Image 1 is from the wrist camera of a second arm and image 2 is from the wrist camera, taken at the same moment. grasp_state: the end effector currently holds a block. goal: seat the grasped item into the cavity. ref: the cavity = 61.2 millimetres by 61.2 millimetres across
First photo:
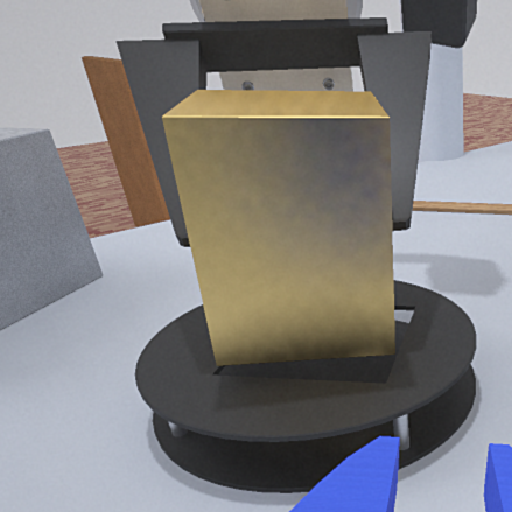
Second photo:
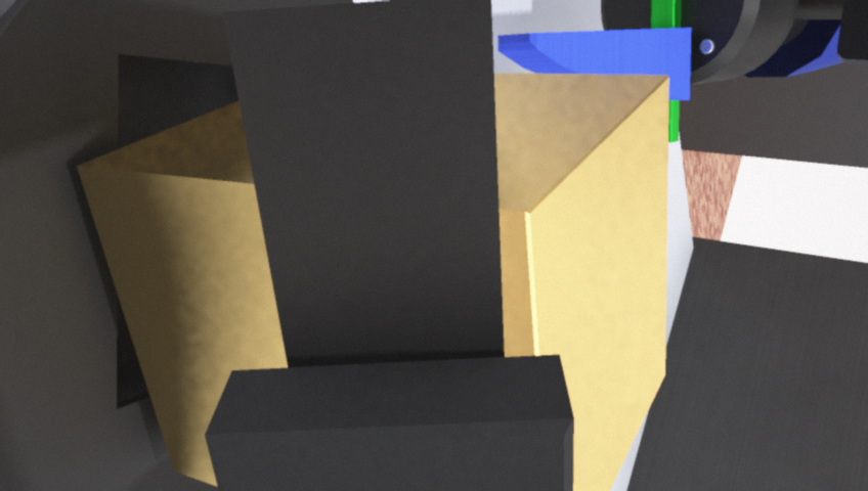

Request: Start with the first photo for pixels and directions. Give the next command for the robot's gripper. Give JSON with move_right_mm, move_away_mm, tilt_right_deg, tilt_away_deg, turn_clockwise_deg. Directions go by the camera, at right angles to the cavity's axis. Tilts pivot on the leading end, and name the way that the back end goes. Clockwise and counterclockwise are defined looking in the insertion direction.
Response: {"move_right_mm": 4.7, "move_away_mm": -5.3, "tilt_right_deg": -3, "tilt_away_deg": 0, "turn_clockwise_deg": 18}
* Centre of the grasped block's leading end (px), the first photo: [308, 322]
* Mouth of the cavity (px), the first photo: [323, 337]
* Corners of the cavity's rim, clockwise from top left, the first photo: [274, 301], [415, 306], [386, 383], [211, 374]
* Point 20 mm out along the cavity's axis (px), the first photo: [315, 287]
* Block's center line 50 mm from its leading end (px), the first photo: [292, 186]
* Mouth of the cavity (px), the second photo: [242, 221]
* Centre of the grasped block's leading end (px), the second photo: [246, 257]
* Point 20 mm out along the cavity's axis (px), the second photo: [322, 236]
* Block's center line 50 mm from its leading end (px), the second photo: [471, 293]
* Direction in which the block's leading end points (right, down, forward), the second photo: [-0.87, -0.12, 0.48]
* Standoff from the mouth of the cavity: 4.2 mm
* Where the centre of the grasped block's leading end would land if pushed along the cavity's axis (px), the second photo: [230, 253]
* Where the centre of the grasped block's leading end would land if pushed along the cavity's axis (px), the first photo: [310, 332]
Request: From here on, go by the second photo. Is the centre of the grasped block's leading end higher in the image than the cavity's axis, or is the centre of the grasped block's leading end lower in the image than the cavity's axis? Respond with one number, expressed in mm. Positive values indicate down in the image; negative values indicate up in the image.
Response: 6.9
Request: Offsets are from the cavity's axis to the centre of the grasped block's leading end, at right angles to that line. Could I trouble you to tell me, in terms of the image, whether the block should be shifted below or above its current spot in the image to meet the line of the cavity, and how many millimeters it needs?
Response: Above, 6.9 mm
